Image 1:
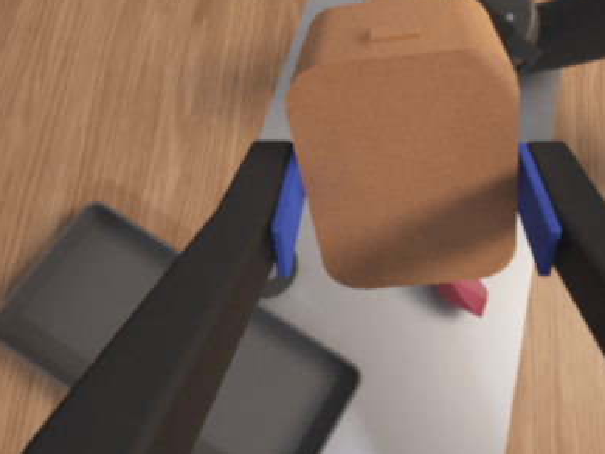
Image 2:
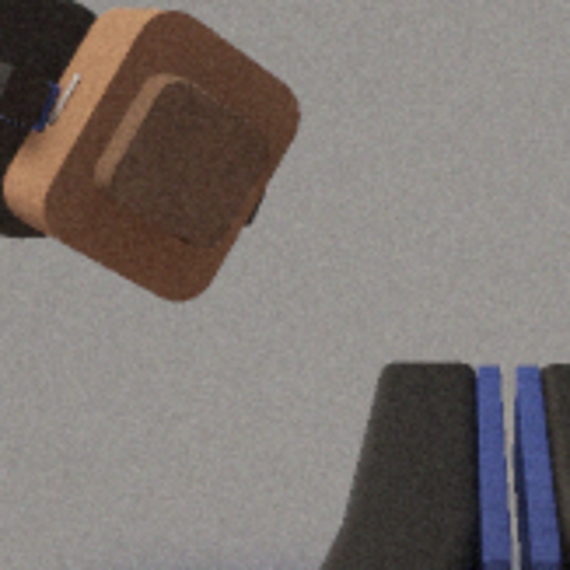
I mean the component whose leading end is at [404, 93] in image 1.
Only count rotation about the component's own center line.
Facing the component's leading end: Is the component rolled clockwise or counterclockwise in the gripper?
clockwise
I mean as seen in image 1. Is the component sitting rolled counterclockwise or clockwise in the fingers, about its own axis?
counterclockwise
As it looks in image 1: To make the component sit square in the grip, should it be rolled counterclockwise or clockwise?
clockwise
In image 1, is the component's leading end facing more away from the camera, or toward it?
away
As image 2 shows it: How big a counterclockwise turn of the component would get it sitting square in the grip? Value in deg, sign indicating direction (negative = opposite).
7
